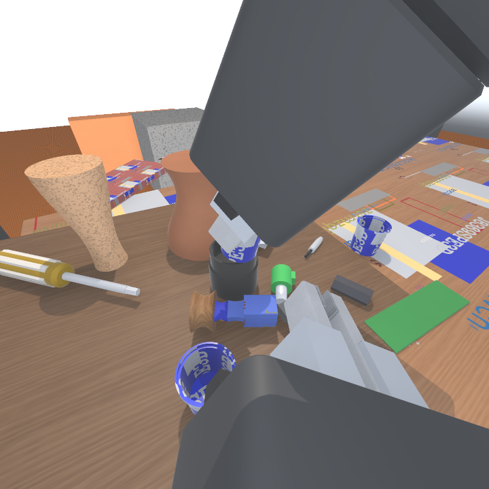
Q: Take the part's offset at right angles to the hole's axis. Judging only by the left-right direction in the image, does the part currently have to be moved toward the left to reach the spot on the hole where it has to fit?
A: Yes
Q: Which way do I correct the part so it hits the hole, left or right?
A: left
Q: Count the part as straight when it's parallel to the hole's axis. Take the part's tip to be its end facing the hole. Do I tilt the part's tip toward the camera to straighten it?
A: Yes.
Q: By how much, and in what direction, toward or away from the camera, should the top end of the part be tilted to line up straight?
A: 5° away from the camera
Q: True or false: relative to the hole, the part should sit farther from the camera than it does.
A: True
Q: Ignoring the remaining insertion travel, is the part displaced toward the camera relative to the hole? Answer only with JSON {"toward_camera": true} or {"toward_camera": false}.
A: {"toward_camera": true}
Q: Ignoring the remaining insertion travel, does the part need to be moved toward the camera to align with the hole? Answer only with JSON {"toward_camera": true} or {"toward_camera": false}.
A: {"toward_camera": false}
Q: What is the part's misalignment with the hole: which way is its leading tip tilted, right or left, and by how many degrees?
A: Left, 8 degrees
